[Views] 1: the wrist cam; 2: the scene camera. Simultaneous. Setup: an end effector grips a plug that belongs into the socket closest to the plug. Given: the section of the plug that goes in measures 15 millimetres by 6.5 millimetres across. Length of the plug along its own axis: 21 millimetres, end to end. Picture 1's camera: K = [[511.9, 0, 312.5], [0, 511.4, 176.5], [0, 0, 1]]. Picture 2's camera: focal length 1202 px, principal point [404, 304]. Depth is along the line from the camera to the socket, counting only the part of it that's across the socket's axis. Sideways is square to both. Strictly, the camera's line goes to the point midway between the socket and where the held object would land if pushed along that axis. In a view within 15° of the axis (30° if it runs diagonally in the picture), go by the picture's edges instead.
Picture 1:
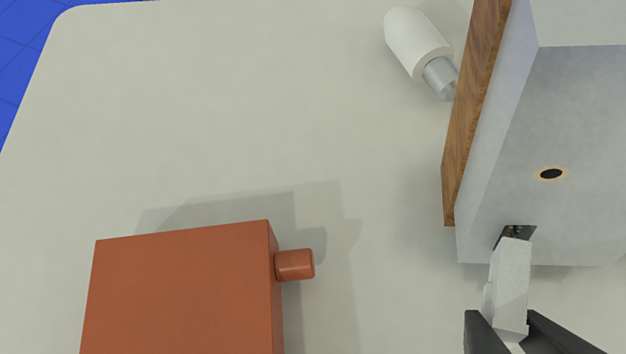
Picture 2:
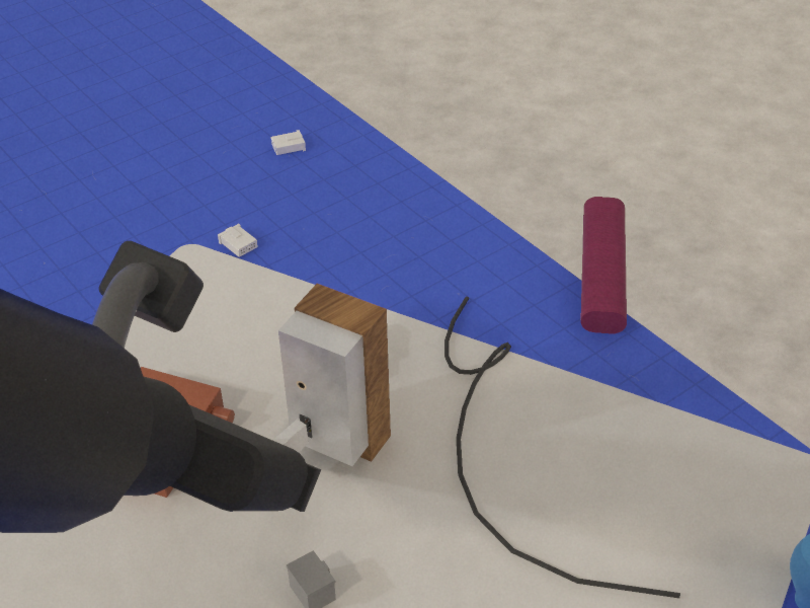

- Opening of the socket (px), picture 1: [513, 238]
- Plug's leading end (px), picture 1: [510, 249]
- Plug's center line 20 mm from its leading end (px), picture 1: [502, 334]
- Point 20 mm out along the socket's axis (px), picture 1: [525, 325]
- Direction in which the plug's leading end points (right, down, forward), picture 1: [0.25, -0.87, 0.42]
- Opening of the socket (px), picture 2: [305, 426]
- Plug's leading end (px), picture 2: [303, 430]
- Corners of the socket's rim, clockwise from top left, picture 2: [298, 413], [310, 418], [312, 438], [301, 433]
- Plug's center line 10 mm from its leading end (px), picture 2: [289, 442]
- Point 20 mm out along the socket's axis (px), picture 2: [284, 452]
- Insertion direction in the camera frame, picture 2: [0.49, -0.59, 0.64]
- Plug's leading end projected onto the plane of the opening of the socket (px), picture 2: [305, 428]
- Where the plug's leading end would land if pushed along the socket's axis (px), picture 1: [509, 242]
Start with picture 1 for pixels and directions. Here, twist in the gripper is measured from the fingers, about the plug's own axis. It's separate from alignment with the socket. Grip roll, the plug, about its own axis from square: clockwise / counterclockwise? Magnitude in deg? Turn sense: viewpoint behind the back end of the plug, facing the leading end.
Counterclockwise, 6°
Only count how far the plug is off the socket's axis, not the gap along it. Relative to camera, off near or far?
Far
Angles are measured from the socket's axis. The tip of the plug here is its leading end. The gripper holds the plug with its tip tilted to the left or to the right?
The tip is tilted to the right.
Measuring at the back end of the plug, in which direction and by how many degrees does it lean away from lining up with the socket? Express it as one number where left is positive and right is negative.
+11°
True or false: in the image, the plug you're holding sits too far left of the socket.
True
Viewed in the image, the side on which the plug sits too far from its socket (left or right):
Left
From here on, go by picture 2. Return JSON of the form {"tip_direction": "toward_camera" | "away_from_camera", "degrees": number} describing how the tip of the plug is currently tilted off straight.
{"tip_direction": "toward_camera", "degrees": 8}
